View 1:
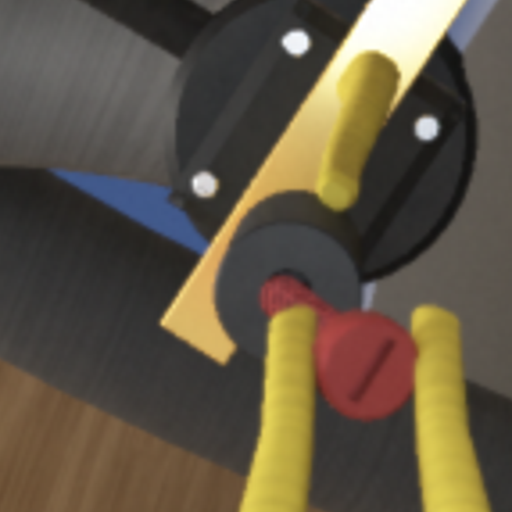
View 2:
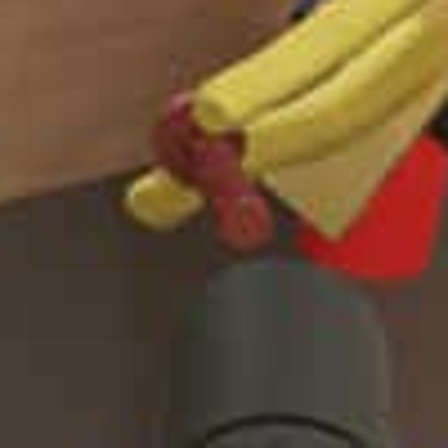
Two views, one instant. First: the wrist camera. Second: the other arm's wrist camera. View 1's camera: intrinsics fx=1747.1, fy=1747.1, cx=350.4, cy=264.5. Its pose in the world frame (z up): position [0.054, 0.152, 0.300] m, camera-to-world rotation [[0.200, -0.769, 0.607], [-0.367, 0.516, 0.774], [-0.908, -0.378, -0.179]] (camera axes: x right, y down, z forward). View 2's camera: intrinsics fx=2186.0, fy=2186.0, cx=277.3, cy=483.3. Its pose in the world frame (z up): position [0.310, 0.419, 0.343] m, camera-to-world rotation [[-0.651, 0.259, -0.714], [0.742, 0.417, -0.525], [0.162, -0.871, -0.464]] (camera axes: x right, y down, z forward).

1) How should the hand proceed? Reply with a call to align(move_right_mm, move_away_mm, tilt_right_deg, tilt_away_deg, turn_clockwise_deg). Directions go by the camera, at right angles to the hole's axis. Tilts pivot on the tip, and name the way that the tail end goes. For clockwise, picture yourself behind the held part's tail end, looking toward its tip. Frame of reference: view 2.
align(3.0, 1.8, 9, -13, 0)
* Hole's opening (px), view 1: (288, 294)
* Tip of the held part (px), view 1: (281, 297)
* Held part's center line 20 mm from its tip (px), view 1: (326, 333)
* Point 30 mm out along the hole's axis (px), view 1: (275, 350)
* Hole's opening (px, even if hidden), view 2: (277, 352)
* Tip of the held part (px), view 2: (245, 224)
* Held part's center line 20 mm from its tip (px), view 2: (216, 171)
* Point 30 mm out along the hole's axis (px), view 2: (277, 186)
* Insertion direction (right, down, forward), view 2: [0.00, 0.57, -0.82]
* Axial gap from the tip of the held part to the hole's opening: 19.1 mm
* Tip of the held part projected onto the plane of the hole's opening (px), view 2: (242, 333)
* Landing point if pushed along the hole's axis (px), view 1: (288, 266)
